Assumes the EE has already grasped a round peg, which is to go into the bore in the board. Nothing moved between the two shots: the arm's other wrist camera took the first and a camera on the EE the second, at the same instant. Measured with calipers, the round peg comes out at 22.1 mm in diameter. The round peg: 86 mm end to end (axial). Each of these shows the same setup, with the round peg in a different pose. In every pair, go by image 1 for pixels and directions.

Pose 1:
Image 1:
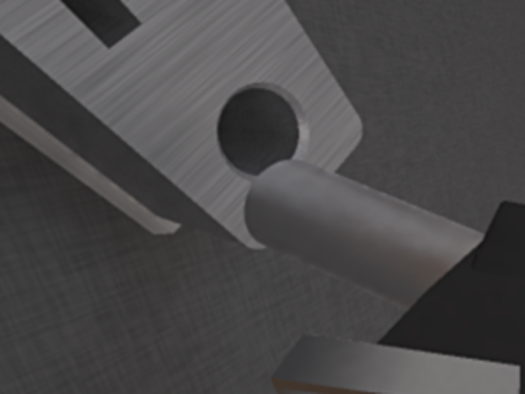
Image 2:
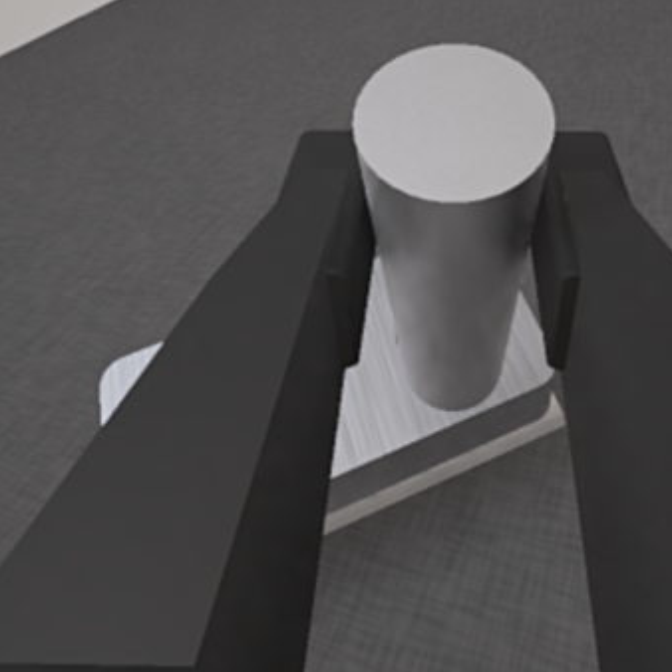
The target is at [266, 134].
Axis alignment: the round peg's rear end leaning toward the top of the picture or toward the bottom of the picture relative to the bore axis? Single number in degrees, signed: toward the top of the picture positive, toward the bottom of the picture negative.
-5

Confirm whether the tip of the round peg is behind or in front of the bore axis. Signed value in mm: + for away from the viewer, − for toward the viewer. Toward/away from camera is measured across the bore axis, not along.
-11.4

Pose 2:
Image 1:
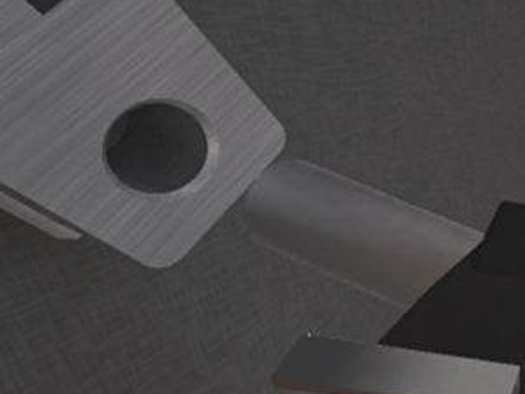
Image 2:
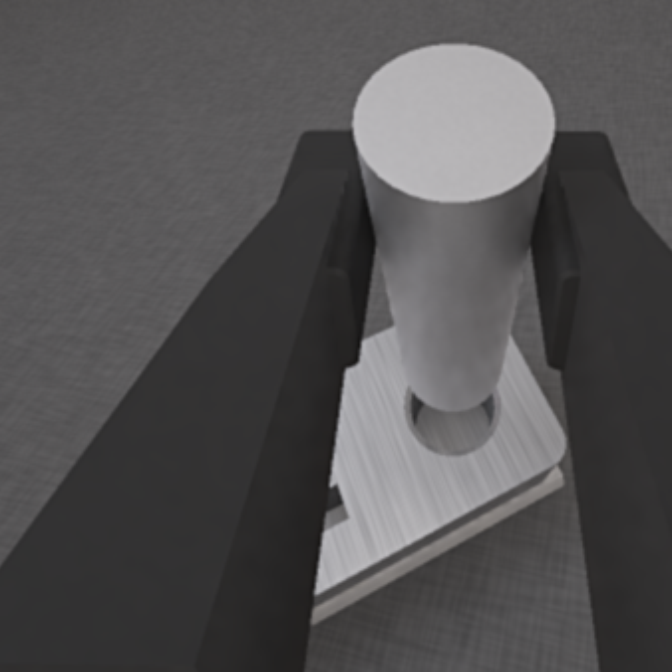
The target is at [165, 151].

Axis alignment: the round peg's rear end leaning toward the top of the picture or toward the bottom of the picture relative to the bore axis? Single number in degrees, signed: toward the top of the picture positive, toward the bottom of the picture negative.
0

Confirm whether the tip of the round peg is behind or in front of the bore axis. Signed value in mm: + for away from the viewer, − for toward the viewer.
0.0

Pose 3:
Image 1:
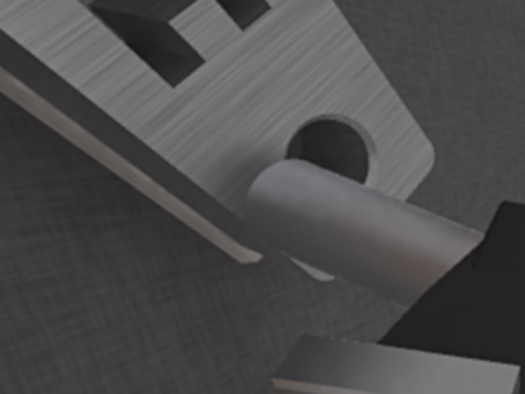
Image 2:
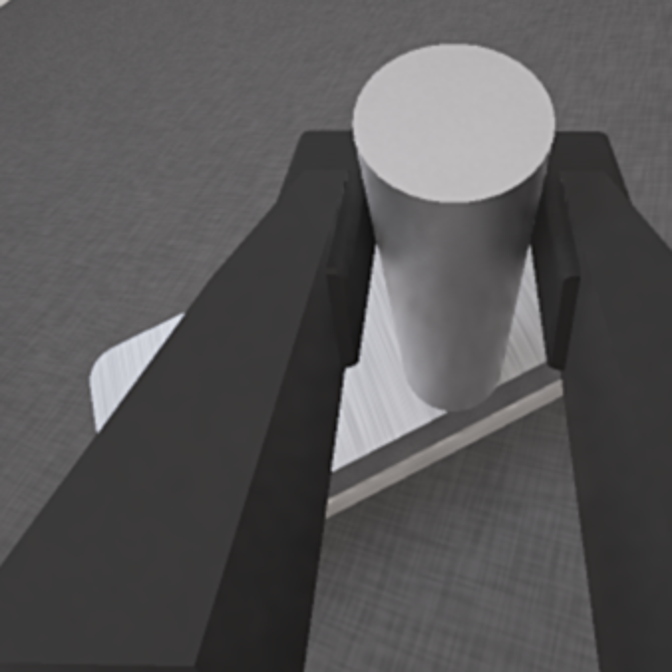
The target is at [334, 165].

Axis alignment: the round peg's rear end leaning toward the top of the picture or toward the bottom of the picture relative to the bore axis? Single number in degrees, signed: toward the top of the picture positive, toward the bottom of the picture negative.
-3

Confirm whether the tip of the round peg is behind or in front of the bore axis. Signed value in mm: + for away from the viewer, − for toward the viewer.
-11.9

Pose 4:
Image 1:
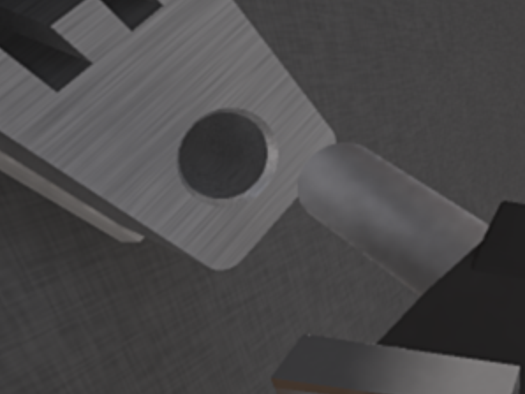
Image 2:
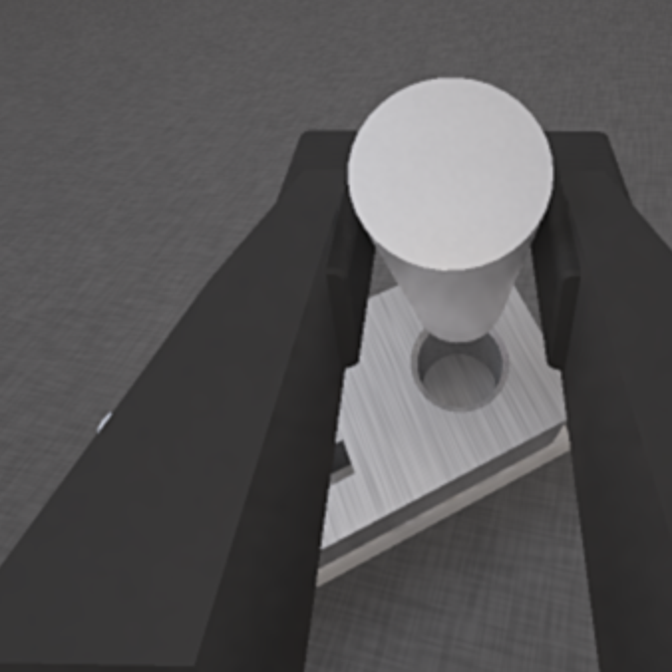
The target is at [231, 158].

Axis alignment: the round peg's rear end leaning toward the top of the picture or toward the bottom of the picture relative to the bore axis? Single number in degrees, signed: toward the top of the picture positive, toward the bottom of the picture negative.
-9

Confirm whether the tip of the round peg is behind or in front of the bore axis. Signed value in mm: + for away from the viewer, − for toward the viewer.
4.5
